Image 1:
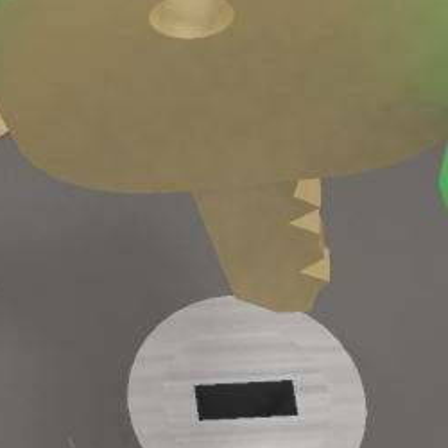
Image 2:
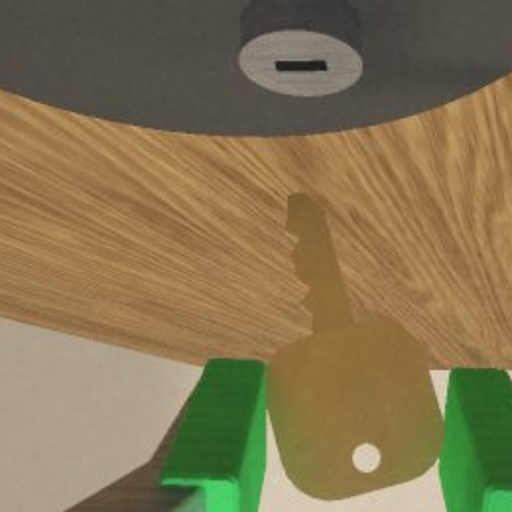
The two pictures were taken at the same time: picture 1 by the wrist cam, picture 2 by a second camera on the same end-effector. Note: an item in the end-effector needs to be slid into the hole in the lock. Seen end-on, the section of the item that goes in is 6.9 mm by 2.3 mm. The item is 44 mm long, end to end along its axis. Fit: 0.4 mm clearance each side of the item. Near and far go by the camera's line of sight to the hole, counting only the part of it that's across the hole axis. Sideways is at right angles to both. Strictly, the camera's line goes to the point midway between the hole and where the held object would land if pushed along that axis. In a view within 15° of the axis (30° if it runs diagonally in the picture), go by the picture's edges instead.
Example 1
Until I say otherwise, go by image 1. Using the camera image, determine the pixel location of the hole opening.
x=245, y=400
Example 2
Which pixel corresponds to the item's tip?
x=294, y=296
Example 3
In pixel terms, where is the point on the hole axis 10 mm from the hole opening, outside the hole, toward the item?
x=267, y=351
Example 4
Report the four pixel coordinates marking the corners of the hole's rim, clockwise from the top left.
x=193, y=385, x=292, y=379, x=298, y=415, x=198, y=421
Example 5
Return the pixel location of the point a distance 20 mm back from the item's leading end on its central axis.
x=250, y=164
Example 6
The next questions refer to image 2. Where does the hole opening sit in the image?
x=301, y=66
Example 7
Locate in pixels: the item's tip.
x=294, y=196
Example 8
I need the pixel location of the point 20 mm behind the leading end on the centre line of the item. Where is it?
x=330, y=327
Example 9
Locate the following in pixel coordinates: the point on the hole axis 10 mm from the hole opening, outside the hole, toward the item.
x=298, y=131
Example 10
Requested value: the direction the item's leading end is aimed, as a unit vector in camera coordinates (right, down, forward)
[-0.26, -0.96, 0.10]
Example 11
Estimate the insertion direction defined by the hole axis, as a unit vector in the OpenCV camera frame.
[0.04, -1.00, 0.08]
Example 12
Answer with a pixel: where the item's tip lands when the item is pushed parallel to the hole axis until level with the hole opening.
x=300, y=66
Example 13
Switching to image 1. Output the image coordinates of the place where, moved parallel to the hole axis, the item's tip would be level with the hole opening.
x=247, y=400
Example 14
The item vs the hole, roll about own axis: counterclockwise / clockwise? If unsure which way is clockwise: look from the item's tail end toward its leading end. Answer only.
Clockwise
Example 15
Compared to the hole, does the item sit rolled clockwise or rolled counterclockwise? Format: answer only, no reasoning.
Clockwise
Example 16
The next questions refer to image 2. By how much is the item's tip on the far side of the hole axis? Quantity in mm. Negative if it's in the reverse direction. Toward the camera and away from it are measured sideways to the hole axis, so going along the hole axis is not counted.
0
